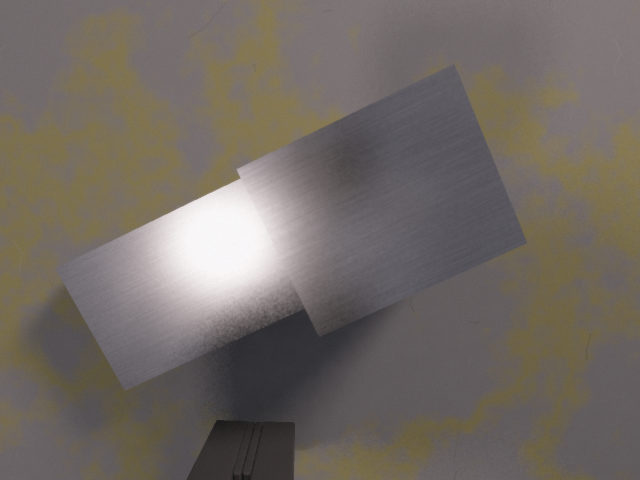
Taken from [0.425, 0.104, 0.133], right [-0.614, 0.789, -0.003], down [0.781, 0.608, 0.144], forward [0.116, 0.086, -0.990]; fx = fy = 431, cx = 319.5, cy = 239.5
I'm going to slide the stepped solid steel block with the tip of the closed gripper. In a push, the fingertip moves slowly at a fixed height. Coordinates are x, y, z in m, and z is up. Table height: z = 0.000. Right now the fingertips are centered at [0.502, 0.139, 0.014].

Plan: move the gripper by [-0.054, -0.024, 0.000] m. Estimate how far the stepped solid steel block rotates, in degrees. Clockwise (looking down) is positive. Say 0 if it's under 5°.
24

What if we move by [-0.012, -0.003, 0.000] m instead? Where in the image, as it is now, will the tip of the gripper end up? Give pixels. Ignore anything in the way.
[271, 416]

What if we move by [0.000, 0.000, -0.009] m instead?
[259, 433]

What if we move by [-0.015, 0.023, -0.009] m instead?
[344, 441]

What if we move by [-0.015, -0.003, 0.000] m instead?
[276, 410]

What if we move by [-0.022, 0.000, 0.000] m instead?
[300, 397]
